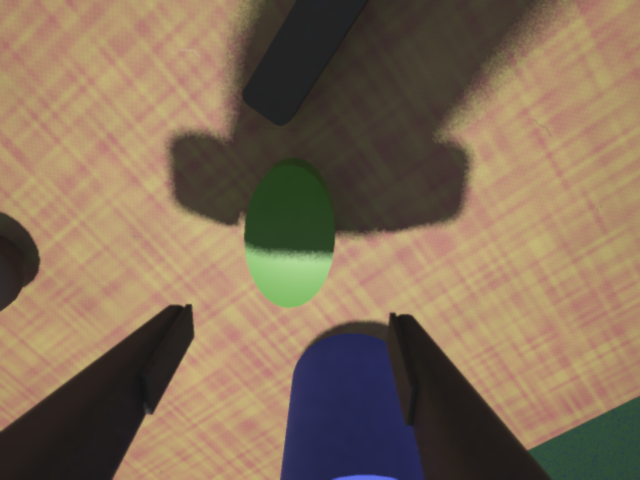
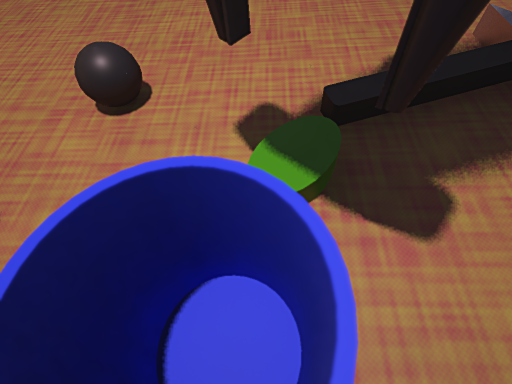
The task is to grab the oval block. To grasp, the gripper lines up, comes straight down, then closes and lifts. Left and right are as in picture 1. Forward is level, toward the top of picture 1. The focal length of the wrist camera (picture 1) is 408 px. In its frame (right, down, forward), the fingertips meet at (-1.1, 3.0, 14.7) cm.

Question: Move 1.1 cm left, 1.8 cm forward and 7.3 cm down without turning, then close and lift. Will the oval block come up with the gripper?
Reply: Yes.
